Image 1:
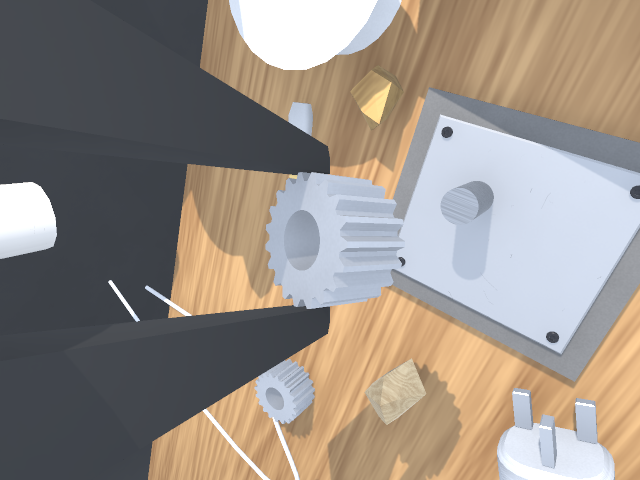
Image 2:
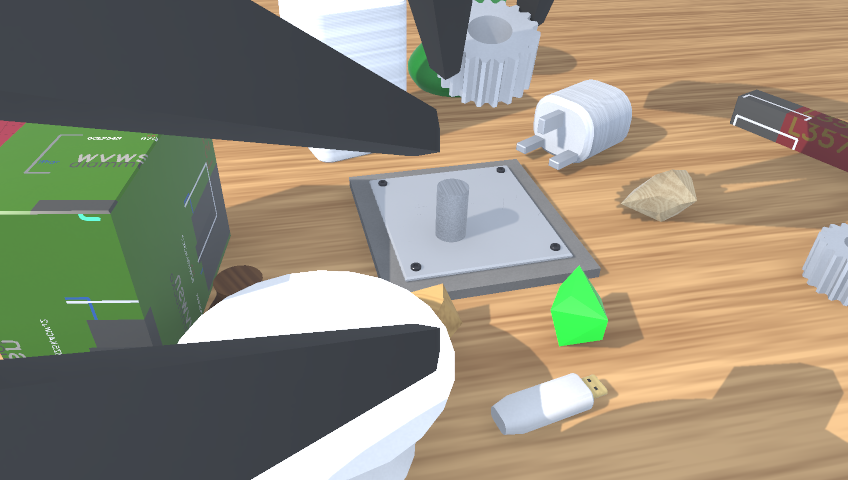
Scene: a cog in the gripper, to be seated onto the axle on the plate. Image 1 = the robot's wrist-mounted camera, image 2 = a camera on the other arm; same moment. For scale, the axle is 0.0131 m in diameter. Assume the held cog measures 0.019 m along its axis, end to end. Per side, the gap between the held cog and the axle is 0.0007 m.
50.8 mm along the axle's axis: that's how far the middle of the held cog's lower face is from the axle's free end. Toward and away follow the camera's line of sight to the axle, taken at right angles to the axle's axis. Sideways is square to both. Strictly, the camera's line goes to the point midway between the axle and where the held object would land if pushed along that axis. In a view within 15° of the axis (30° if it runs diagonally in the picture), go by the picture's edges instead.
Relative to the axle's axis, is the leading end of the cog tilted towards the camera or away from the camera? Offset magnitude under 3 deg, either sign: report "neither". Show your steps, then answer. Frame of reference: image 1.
Leading end at (356, 240)
10 mm back along its center line: (328, 240)
If it were straight, that would be at (336, 249)
The difference has a component of 5.2 px away from the camera
At about 3.25 px/mm, that's 5.2 / 3.25 = 1.6 mm
Its tail end leans asin(1.6 / 10) = 9° that way, so its leading end points towards the camera
Final answer: towards
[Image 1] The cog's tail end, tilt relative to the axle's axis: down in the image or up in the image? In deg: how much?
18 deg up
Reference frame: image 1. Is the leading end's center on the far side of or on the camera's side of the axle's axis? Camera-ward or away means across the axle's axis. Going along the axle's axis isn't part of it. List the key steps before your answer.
Image 1: leading end at (356, 240), axle at (459, 206)
Image 2: leading end at (484, 74), axle at (453, 186)
Let g be the gap along the axis, d the offset away from image 1's camera, and s the offset downward in image 1
s ≈ -4.3 mm
In image 1 it looks 26.6 mm out along the axis: 0.32 g + 0.95 d + 0.04 s = 26.6
In image 2 it looks 39.2 mm out along the axis: 0.86 g - 0.21 d + 0.47 s = 39.2
Solving: g = 50.6 mm, d = 11.1 mm
Final answer: far side
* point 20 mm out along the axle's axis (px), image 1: (440, 216)
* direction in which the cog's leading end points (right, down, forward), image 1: [0.78, 0.00, 0.63]
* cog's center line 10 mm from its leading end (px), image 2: (487, 50)
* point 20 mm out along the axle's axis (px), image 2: (455, 142)
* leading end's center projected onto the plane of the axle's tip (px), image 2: (474, 199)
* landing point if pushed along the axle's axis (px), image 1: (425, 209)
